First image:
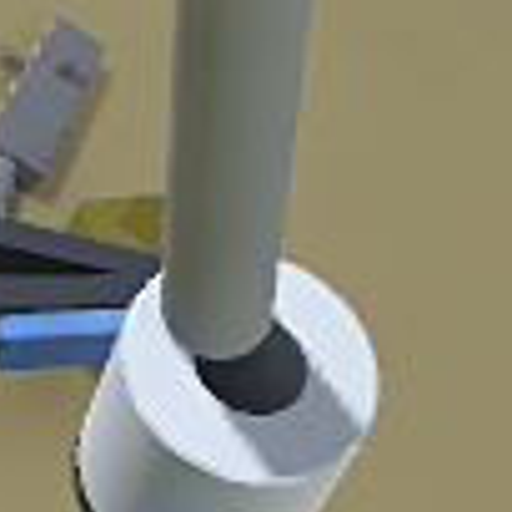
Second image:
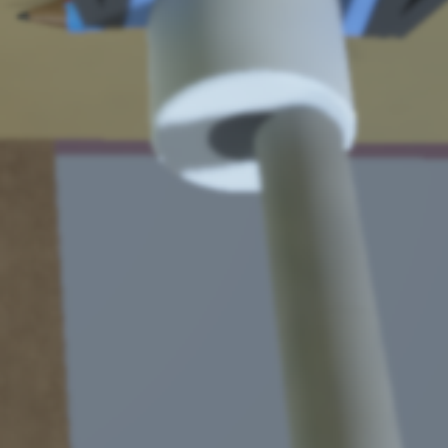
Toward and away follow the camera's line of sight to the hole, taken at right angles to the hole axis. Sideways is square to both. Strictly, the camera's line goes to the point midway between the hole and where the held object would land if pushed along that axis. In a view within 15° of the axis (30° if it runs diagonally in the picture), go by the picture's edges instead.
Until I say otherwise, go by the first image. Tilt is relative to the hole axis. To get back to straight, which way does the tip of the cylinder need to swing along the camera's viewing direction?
Toward the camera
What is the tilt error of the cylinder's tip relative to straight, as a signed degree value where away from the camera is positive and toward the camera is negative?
+7.2°
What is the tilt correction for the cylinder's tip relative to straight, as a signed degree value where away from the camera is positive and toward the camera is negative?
-7.2°
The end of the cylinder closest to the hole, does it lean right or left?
It leans right.
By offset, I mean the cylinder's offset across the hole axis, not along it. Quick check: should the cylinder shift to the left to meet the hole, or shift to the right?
It should shift to the right.
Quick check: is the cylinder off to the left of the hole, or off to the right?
It's off to the left.
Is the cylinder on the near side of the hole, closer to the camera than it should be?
No
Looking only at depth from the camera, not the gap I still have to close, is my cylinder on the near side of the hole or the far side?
It's on the far side.
